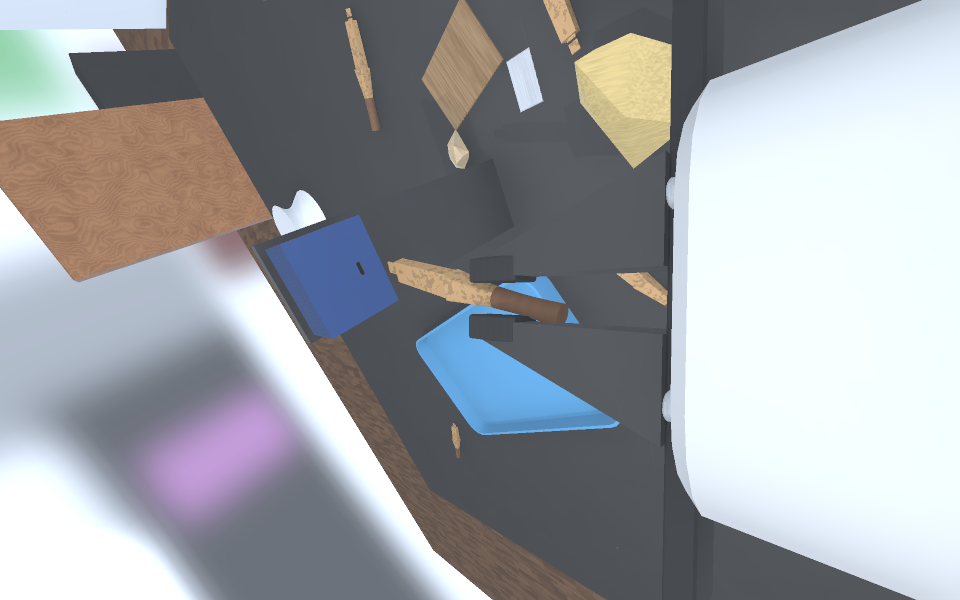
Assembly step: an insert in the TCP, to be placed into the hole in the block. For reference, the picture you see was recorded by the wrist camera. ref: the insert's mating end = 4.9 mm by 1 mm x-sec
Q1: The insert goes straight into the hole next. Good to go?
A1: Not yet. Tilt the insert's rear end 14° toward the top of the picture and 7° toward the viewer, pivoting on its tip. Twist it 2° anticlockwise, as seen from its rear end. Move the insert 0.8 mm toward the top of the picture and 4.8 mm toward the viewer. Then guide it straight in.
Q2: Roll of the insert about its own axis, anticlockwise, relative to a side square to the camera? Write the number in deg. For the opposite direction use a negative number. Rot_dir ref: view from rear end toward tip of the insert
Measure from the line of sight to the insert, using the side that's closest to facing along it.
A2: +35
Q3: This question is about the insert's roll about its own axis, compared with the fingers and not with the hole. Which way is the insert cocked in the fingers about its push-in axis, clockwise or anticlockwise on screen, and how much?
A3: anticlockwise, 27°
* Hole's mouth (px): (360, 268)
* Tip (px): (389, 266)
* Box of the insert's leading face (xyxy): [387, 260, 392, 272]
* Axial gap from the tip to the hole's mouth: 15.7 mm
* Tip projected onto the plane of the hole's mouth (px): (371, 269)
